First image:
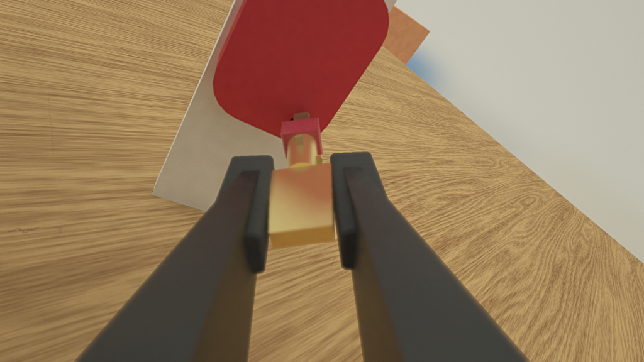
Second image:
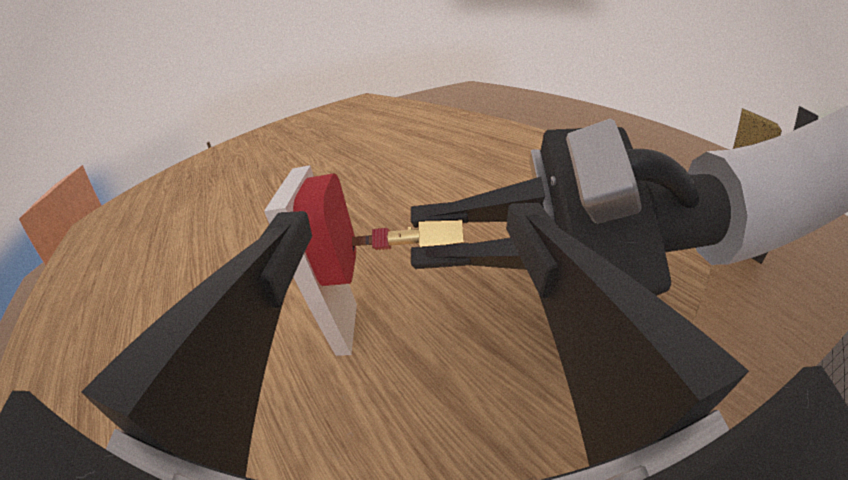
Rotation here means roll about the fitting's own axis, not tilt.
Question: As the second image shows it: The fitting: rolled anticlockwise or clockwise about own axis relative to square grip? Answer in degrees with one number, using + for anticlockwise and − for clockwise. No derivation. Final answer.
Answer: 6

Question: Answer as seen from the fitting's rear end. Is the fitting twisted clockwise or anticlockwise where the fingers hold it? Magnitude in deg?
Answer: 6 degrees anticlockwise

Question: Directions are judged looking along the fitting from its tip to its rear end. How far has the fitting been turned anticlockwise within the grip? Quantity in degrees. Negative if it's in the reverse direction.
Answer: -6

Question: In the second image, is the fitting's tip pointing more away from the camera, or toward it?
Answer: away
